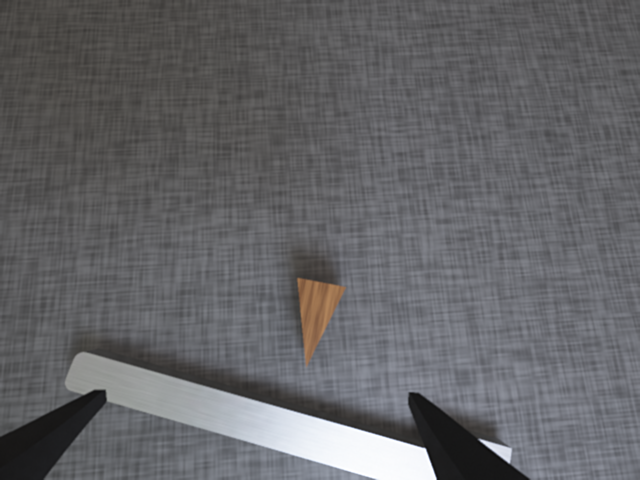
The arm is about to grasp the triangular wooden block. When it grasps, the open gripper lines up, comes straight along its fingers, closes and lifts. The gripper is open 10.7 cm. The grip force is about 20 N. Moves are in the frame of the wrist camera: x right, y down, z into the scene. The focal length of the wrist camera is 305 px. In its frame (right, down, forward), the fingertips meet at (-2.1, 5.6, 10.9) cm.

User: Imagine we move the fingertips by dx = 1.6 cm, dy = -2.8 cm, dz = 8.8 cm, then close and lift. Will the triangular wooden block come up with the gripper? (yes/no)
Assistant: yes

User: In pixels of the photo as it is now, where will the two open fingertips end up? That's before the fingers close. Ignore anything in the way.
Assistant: (227, 280) and (393, 284)

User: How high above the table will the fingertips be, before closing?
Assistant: 2.2 cm

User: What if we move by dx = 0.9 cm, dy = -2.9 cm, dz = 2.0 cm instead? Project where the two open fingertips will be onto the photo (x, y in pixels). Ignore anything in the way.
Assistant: (161, 300) and (415, 305)

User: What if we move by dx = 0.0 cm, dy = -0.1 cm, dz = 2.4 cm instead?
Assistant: (145, 364) and (392, 367)

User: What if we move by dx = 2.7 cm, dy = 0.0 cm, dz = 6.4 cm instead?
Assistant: (234, 336) and (423, 339)

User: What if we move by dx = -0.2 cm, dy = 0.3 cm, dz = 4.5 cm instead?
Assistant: (166, 354) and (379, 357)

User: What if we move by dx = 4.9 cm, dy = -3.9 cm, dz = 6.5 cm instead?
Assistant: (273, 267) and (459, 272)

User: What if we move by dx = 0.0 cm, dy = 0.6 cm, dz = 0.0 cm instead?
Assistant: (106, 412) and (408, 414)

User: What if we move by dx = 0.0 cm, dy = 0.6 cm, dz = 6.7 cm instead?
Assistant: (188, 346) and (375, 348)
